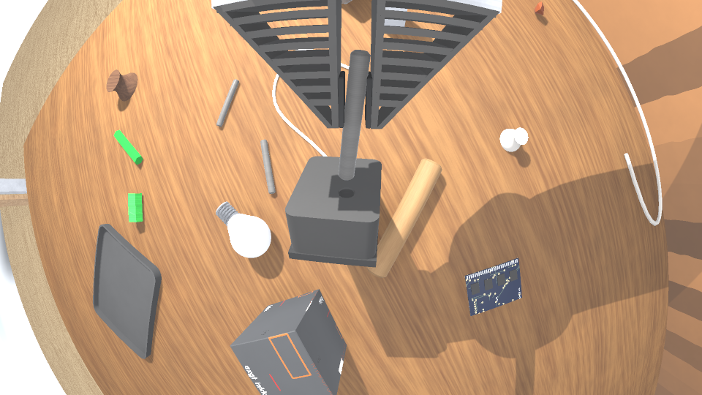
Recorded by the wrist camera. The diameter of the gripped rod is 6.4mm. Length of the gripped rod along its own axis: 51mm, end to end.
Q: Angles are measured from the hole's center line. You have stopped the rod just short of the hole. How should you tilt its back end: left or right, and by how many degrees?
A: Left, 5.3°

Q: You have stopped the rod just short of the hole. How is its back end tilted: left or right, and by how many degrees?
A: Right, 5.3°

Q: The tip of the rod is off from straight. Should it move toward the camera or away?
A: toward

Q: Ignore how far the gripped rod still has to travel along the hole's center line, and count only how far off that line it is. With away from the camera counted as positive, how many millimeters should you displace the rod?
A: 4 mm

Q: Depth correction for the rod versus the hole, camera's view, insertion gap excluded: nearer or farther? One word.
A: farther
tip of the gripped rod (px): (345, 176)
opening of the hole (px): (346, 192)
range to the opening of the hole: 12.0 cm
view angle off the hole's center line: 54.3°
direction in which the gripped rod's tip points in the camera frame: [-0.10, 0.74, 0.66]

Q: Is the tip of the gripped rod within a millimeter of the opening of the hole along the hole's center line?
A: no
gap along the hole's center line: 10 mm
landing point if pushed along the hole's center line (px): (346, 197)
